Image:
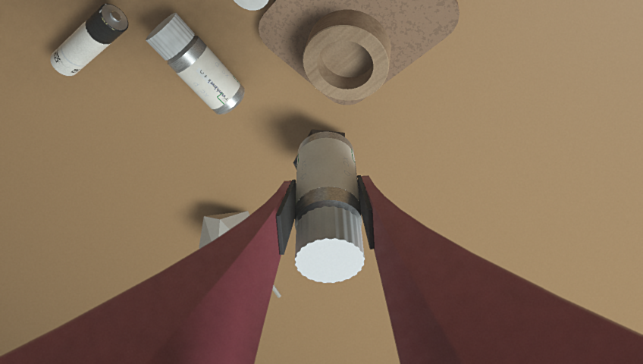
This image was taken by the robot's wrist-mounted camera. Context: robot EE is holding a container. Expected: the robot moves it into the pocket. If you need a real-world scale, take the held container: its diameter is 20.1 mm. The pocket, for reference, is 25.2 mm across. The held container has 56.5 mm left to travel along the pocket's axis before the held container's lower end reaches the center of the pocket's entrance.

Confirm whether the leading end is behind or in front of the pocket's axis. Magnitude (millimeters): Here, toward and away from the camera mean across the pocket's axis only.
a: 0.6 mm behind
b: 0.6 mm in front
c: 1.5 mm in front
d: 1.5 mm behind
c

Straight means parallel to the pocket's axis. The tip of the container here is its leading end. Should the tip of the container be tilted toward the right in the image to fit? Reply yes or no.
yes

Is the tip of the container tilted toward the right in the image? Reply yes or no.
no

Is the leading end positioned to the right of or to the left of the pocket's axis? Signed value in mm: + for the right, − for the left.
0.0

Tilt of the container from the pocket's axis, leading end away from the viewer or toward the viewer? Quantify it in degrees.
away, 9°

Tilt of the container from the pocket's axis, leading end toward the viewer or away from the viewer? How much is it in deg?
away, 9°

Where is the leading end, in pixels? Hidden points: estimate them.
[325, 151]

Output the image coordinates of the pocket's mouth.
[345, 65]

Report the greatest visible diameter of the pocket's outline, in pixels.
56 px

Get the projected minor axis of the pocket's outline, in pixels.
48 px

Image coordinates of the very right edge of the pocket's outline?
[372, 72]

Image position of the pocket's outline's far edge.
[340, 88]

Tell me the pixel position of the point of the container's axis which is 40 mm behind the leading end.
[328, 234]

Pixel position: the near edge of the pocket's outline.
[350, 41]

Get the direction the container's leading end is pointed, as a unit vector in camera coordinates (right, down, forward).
[-0.02, -0.66, 0.75]

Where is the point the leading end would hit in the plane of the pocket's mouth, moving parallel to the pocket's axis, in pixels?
[345, 63]
